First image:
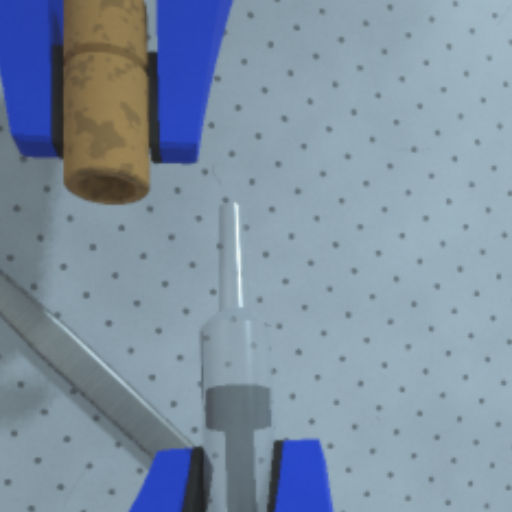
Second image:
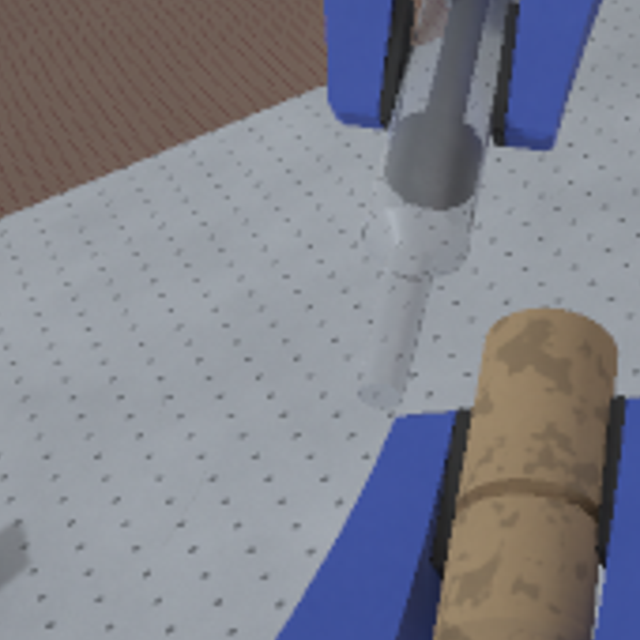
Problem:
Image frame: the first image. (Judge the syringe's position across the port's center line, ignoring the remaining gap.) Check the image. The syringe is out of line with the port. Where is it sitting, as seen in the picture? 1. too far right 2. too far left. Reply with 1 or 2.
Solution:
1
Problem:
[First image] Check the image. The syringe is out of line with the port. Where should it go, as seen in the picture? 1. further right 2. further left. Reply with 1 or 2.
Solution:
2
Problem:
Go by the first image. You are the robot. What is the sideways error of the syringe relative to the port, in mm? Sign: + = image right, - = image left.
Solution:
+20 mm
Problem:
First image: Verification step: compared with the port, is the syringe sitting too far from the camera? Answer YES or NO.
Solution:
YES
